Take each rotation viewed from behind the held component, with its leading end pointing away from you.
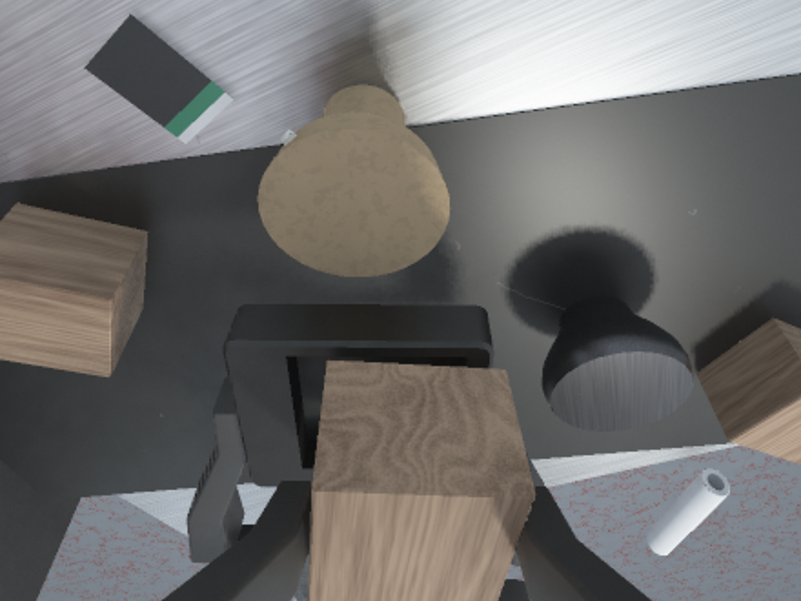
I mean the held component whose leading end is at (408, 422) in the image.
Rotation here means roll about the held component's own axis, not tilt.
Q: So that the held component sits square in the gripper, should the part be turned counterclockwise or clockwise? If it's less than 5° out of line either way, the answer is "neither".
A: Counterclockwise
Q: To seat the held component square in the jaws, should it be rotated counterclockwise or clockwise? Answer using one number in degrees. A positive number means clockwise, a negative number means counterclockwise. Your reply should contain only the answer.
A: -6
